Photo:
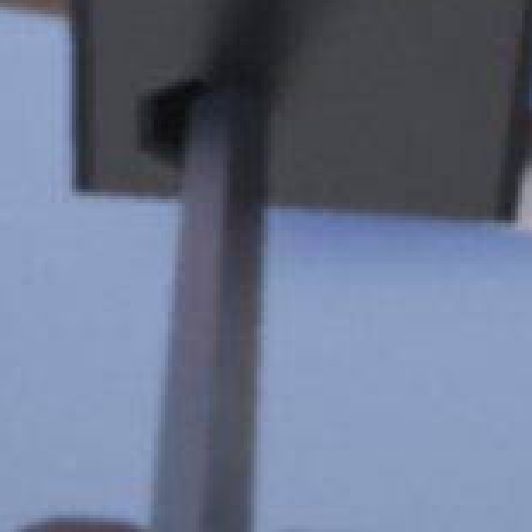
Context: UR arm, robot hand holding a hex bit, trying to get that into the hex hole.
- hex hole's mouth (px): (191, 125)
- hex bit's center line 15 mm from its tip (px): (215, 332)
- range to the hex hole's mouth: 9.6 cm
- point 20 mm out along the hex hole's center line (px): (137, 399)
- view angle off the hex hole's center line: 41 degrees
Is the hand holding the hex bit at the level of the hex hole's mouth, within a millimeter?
yes
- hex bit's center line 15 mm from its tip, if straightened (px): (198, 307)
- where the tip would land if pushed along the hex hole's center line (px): (231, 109)
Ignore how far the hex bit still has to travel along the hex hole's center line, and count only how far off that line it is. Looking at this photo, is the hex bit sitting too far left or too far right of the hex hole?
It's sitting too far right.
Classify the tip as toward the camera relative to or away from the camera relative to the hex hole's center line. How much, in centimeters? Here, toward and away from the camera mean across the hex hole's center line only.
toward, 0.2 cm
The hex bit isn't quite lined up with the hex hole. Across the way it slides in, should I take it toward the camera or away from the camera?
away
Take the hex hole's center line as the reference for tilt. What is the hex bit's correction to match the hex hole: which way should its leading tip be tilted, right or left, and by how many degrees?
Right, 4 degrees
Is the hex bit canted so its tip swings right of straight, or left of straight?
Left
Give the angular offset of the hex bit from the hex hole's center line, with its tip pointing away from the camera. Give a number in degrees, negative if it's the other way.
-7
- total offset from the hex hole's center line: 0.3 cm
